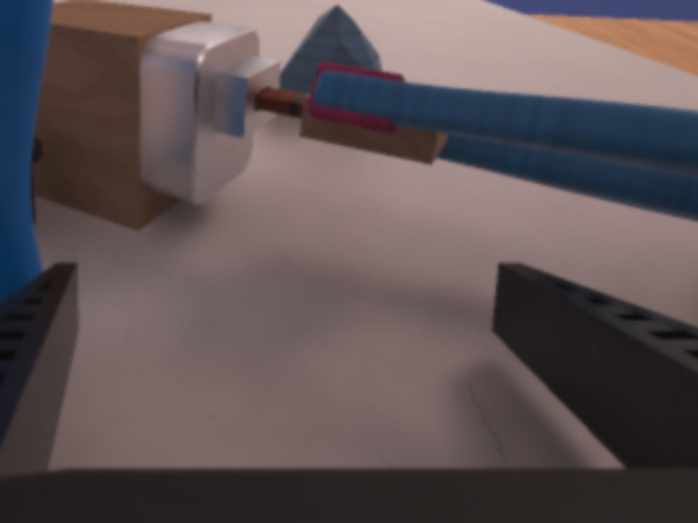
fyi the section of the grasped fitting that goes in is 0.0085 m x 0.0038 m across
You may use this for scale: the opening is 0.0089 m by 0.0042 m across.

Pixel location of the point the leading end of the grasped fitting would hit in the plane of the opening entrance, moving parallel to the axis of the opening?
(263, 98)
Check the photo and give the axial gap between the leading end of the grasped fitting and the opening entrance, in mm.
0.2 mm
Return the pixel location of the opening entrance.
(263, 98)
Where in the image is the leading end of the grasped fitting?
(263, 98)
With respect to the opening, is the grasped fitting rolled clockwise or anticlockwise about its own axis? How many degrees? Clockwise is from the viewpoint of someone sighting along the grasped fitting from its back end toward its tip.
Can't tell exactly from this view: probably between 15.0 deg clockwise and 15.0 deg anticlockwise. I'd look again from closer, or from another side.
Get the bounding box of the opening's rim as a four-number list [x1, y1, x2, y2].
[254, 86, 270, 111]
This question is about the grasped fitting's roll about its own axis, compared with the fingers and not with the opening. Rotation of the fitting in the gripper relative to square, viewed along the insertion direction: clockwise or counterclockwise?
Counterclockwise
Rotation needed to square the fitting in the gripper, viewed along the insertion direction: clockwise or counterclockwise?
Clockwise
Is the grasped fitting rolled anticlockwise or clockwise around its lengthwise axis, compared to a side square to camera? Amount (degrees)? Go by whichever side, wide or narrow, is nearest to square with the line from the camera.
Unclear from this view: somewhere between 9.0 deg anticlockwise and 38.0 deg anticlockwise. I'd look again from closer, or from another side.
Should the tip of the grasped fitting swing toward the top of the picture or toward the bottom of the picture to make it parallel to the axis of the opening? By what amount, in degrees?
Up, 0.1 deg
